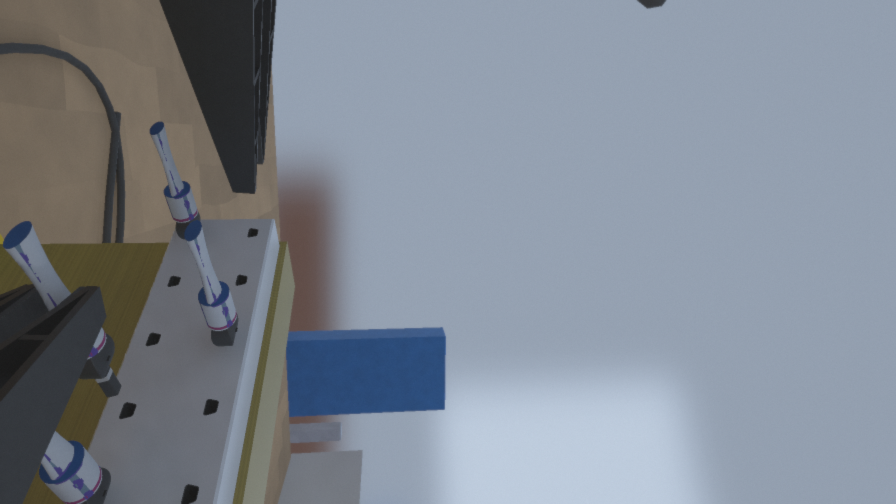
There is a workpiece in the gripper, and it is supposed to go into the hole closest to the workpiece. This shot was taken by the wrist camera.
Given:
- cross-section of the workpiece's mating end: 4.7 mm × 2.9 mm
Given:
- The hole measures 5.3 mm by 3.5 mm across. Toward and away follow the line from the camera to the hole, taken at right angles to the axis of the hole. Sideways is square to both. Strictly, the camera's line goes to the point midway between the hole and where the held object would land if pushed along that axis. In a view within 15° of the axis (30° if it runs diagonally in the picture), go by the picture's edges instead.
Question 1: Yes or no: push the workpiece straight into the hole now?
Yes. It's lined up and straight, so push it straight in.

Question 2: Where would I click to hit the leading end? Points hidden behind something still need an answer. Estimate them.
(114, 390)

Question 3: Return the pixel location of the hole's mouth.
(128, 410)

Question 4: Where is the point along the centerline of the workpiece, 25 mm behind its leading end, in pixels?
(81, 336)

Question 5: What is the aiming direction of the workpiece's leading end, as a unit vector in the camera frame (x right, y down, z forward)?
[-0.07, 0.72, 0.69]

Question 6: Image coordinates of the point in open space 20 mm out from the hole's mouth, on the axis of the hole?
(104, 372)

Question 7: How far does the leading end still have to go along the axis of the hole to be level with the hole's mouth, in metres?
0.0112 m

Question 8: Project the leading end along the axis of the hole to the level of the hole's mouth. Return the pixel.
(127, 411)

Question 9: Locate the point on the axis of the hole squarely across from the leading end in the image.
(115, 389)
